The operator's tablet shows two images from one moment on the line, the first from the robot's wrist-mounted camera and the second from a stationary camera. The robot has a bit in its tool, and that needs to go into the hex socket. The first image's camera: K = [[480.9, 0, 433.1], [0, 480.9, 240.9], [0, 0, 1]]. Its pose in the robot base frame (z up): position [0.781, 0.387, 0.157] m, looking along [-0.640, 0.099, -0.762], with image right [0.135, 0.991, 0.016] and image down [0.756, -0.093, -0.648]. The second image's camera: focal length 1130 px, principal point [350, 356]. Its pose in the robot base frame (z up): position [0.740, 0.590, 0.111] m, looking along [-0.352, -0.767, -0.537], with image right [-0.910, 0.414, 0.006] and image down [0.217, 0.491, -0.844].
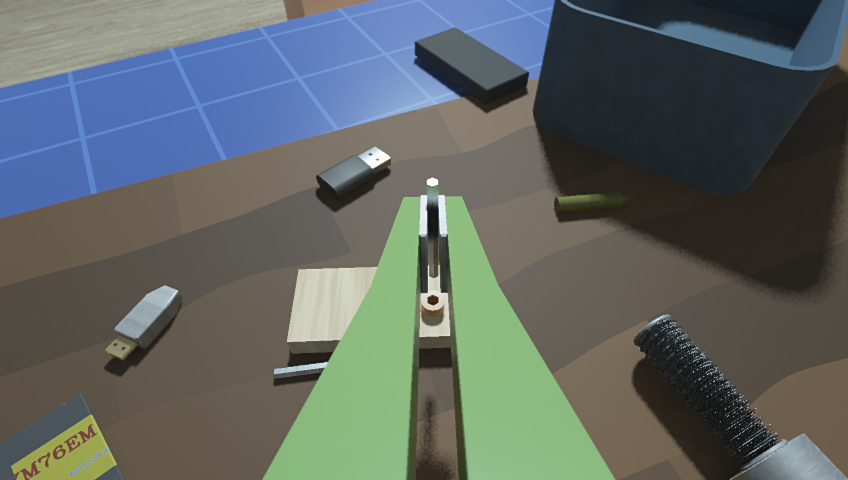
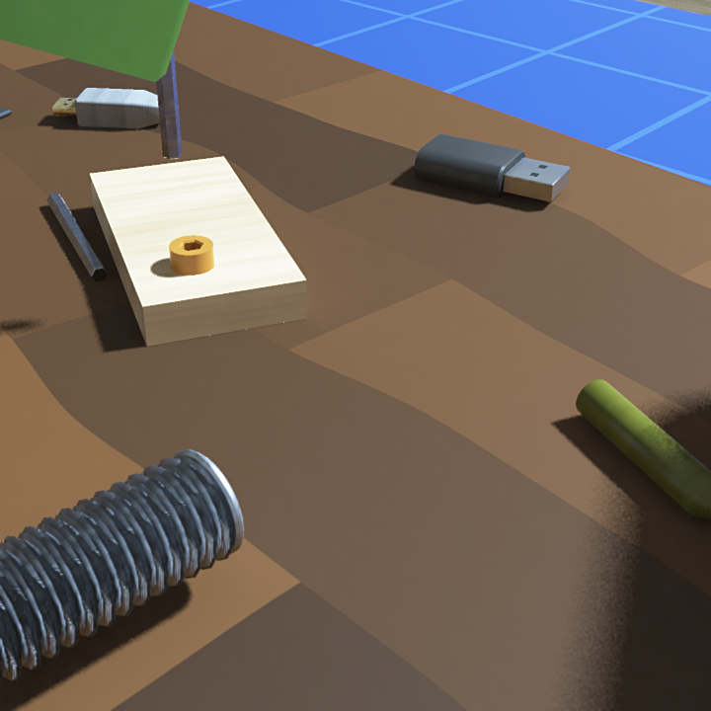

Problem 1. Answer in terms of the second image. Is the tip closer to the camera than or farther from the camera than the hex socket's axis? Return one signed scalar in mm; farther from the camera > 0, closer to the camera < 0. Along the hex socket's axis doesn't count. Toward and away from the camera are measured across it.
-0.3
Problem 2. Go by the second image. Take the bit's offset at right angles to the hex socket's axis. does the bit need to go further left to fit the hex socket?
no
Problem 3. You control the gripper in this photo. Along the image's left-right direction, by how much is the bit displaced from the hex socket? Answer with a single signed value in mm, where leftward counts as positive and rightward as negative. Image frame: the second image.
+2.1 mm
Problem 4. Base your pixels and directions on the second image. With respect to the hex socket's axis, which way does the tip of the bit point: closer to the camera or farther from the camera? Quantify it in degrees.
Closer, 1°
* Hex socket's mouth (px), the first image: [432, 300]
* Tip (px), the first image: [433, 274]
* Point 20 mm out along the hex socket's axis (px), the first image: [433, 266]
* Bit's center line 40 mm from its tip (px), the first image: [432, 183]
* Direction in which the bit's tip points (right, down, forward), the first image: [0.01, 0.65, 0.76]
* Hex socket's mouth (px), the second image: [191, 245]
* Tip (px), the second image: [172, 156]
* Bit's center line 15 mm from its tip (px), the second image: [165, 75]
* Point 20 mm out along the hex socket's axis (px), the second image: [183, 146]
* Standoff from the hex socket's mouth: 18.3 mm
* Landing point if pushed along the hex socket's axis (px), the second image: [180, 246]
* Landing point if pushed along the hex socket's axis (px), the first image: [433, 305]
